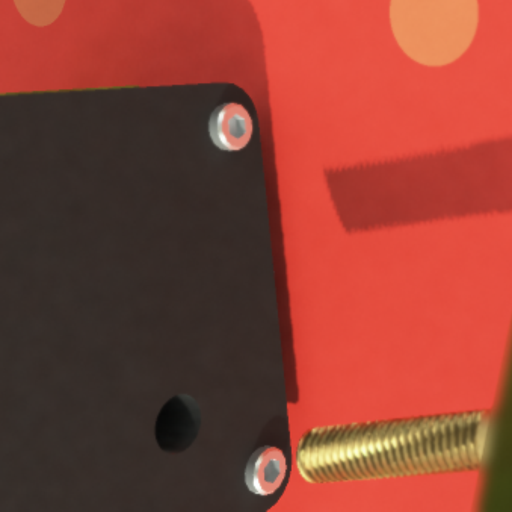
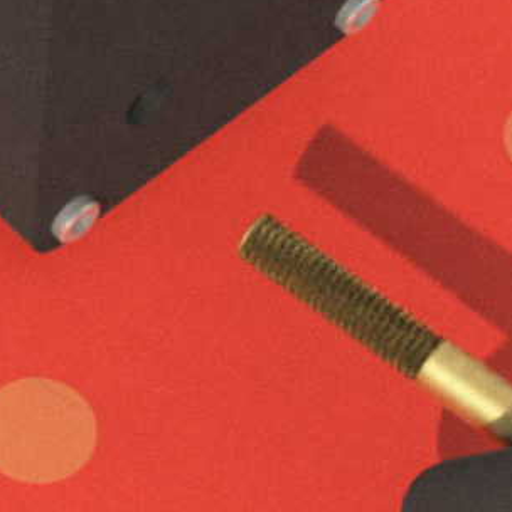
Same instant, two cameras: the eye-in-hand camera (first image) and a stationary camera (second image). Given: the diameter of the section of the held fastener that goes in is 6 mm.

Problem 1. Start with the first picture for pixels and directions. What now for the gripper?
Swing the held fastener's rear end 10 degrees down in the image, pivoting on its tip. Shift the held fastener 1 mm up in the image and 2 mm toward the camera. Then slide it straight in.
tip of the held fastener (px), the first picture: (313, 455)
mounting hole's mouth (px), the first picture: (178, 424)
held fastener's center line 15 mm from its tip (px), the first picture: (428, 444)
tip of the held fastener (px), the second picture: (251, 233)
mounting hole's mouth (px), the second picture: (147, 102)
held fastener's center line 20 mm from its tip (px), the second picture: (410, 346)
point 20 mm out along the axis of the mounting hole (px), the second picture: (280, 224)
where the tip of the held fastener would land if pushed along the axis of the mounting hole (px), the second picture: (130, 121)
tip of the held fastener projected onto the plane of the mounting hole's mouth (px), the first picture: (190, 438)
